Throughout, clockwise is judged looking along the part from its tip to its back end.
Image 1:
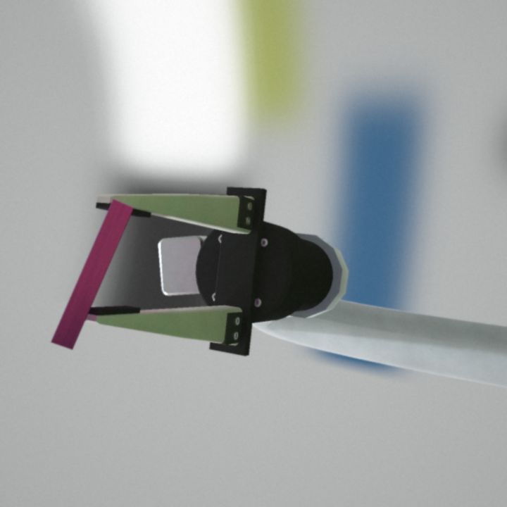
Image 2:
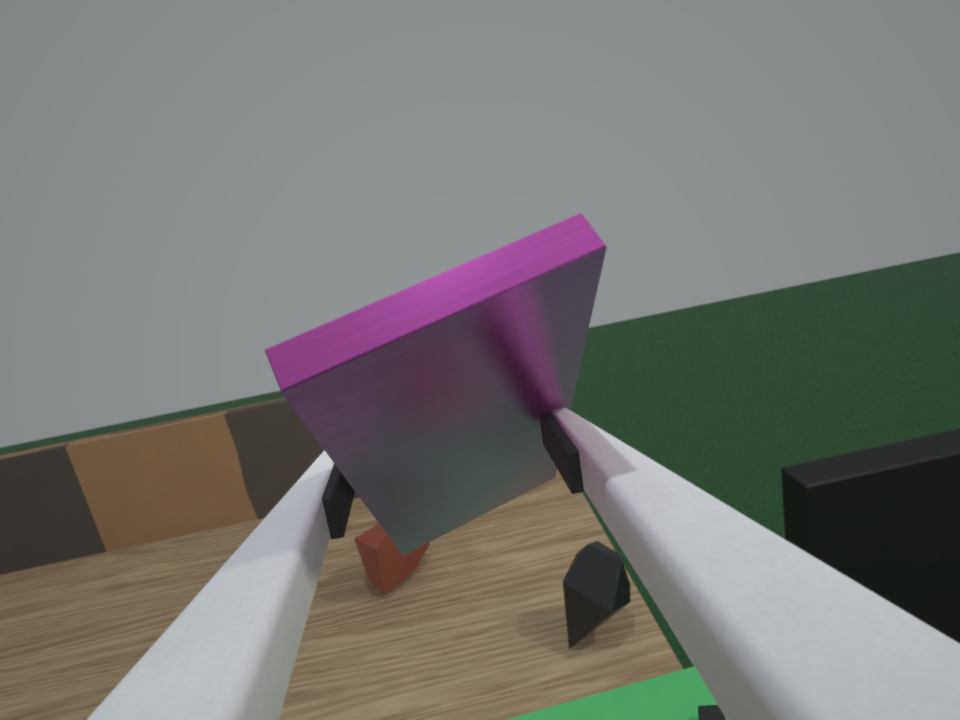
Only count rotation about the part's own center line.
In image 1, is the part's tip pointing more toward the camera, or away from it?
Toward
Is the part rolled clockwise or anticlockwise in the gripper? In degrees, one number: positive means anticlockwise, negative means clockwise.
-16
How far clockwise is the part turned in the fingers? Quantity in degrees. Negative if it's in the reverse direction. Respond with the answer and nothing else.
16
